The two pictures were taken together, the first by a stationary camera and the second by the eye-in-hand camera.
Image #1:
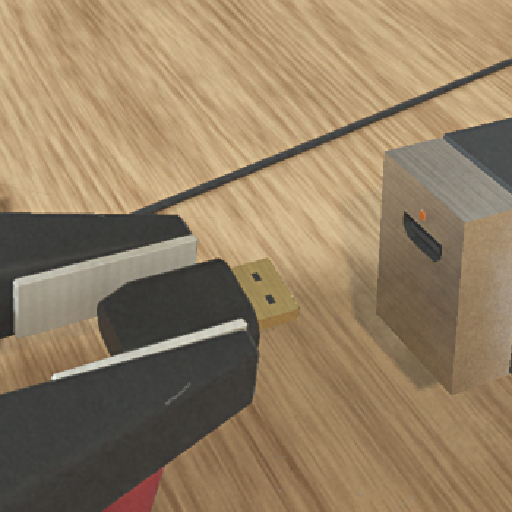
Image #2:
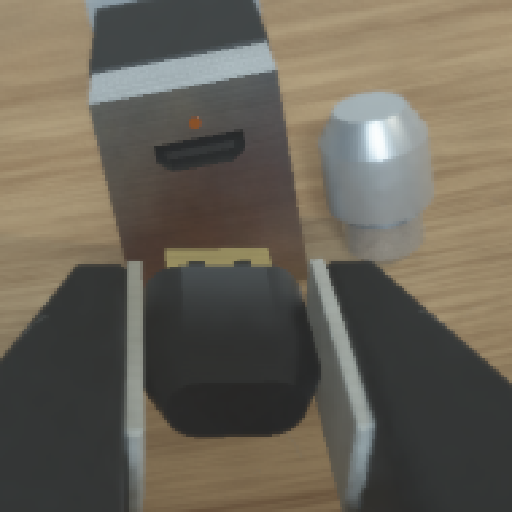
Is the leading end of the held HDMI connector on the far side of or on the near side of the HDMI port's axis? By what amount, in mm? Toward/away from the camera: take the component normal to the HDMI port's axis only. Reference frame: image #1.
far side, 1.8 mm
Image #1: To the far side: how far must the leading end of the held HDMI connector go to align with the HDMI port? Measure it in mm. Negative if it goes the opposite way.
-1.8
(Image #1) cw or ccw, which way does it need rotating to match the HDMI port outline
ccw
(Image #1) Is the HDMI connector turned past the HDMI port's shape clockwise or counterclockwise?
clockwise
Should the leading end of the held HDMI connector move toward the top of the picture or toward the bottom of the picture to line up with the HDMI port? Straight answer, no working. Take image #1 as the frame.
up
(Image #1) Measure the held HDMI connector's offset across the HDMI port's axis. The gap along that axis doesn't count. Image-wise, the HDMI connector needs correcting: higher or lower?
Higher
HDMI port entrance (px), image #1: (421, 238)
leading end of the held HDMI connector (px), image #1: (283, 290)
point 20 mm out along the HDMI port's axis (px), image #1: (331, 264)
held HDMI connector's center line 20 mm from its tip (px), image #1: (180, 320)
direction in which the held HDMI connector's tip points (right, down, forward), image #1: [0.85, -0.15, 0.51]
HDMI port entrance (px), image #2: (200, 152)
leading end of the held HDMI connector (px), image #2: (216, 261)
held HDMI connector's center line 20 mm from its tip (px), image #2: (227, 345)
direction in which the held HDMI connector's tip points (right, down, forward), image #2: [0.00, -0.33, 0.94]
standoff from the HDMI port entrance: 29.9 mm
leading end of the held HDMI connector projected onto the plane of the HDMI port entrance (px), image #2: (203, 168)
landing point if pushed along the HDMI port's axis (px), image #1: (420, 251)
